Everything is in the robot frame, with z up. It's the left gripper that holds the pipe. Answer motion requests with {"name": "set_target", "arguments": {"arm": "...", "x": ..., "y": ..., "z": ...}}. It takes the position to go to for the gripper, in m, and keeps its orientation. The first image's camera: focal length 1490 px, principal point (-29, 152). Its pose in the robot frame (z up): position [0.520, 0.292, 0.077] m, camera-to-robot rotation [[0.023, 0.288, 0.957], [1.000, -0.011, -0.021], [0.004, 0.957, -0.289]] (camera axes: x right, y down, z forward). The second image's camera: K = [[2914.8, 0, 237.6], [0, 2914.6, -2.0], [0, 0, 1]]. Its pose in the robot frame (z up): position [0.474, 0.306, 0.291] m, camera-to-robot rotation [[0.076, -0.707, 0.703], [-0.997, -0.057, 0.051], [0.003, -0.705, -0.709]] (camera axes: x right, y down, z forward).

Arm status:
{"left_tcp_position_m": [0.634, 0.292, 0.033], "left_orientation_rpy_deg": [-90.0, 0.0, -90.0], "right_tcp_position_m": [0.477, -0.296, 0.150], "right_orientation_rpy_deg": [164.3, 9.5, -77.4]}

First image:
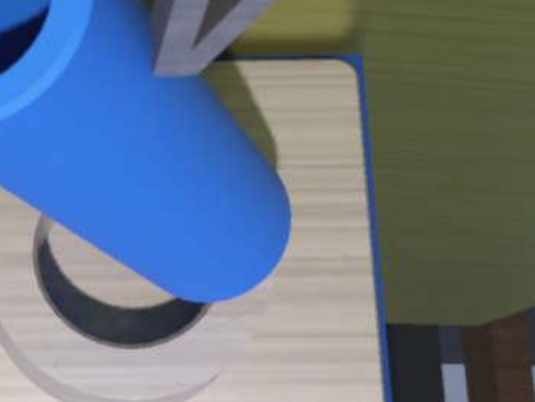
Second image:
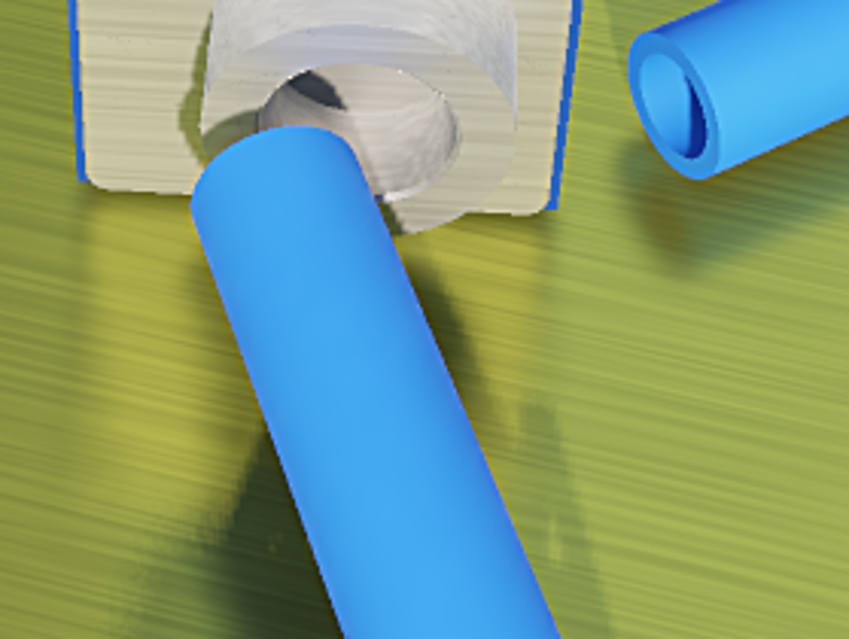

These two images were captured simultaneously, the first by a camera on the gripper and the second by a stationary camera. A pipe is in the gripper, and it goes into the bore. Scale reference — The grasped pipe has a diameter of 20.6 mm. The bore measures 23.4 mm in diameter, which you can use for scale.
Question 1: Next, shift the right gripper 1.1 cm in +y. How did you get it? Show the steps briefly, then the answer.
Now at [0.477, -0.296, 0.150]
Move by [0.000, 0.011, 0.000]
x: 0.477 + 0.000 = 0.477
y: -0.296 + 0.011 = -0.285
z: 0.150 + 0.000 = 0.150
Final answer: {"name": "set_target", "arguments": {"arm": "right", "x": 0.477, "y": -0.285, "z": 0.150}}
